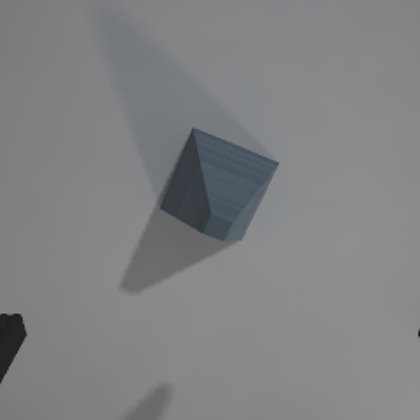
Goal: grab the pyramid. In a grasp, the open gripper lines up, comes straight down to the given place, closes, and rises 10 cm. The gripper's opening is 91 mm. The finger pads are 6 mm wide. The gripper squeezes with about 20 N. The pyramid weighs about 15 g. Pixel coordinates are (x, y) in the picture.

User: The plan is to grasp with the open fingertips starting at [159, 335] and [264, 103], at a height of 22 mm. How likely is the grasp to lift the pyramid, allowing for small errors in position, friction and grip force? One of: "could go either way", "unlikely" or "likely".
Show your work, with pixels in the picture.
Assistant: Way in: clear.
The fingers overlap it by 15 mm from their tips.
Width at the pads: 16 mm
Once gripped, the pads press on it about 20° from head-on.
Weight: about 15 g
Center of mass: [218, 196], 1 mm horizontally from the middle of where it's gripped
The pads can hold that.
Answer: likely
